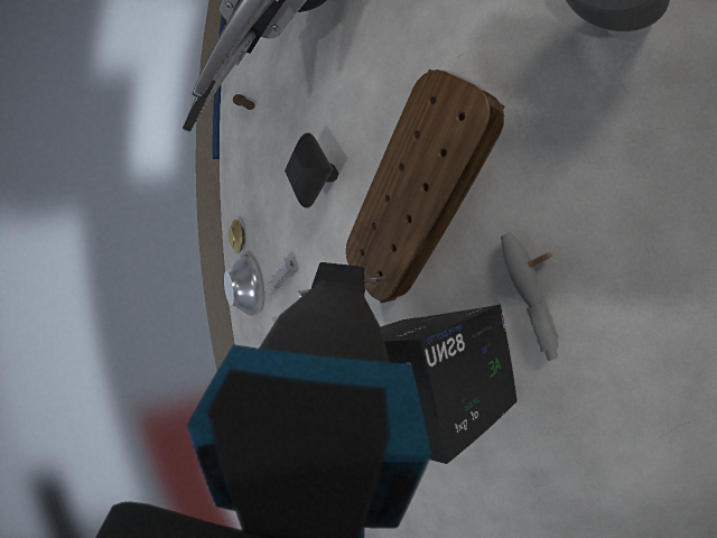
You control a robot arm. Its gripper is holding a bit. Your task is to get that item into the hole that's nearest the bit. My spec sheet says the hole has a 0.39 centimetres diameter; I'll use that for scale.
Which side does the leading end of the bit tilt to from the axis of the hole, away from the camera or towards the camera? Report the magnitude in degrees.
0.0°
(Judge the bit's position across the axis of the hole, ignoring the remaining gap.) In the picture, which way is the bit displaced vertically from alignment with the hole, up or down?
Down
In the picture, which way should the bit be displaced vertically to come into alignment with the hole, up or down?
Up
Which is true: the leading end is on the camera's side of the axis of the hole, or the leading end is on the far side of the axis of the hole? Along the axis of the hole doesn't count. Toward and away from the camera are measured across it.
camera's side
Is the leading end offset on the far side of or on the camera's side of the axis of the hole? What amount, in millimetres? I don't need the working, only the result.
4.9 mm to the camera's side
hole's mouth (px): (379, 274)
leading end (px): (385, 278)
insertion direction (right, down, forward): [0.78, -0.12, 0.61]
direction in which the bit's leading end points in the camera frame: [0.78, -0.12, 0.61]
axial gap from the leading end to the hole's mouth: 0.7 mm
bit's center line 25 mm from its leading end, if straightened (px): (347, 285)
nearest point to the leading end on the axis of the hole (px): (378, 274)
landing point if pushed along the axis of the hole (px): (386, 278)
